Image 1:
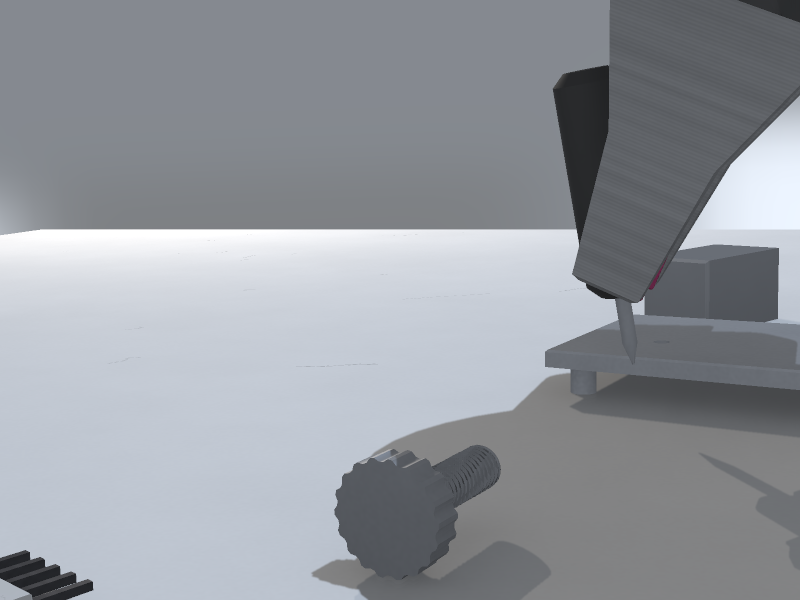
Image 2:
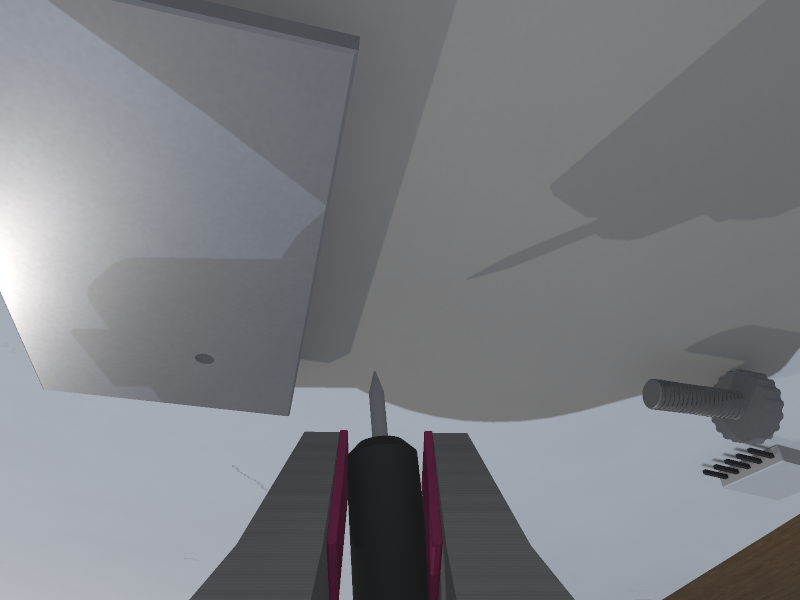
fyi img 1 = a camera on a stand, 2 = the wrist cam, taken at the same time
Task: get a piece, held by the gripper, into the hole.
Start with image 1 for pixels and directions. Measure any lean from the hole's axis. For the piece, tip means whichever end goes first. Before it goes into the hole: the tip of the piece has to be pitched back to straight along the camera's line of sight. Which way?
Toward the lens

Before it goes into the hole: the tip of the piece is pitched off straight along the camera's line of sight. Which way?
Away from the lens

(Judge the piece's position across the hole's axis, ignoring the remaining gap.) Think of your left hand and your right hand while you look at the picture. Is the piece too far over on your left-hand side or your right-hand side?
It's too far over on the left-hand side.

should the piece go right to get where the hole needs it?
yes
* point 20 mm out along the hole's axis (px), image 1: (661, 239)

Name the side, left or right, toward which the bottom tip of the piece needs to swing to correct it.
left

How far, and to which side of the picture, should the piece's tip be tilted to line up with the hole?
9° to the left
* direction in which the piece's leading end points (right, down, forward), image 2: [-0.10, -0.85, 0.52]
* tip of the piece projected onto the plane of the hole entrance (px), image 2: (374, 364)
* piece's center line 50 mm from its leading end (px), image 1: (585, 71)
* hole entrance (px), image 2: (204, 358)
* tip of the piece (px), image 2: (374, 371)
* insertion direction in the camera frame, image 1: [0.03, 0.99, 0.15]
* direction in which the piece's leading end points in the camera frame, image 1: [0.20, 0.96, 0.19]
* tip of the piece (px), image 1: (633, 364)
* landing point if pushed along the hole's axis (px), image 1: (633, 373)
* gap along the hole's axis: 1.5 mm
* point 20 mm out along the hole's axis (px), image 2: (175, 470)
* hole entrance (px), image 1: (661, 341)

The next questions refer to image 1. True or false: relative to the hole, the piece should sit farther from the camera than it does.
True

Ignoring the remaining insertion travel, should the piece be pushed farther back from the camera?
Yes.
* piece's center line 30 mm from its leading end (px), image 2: (390, 560)
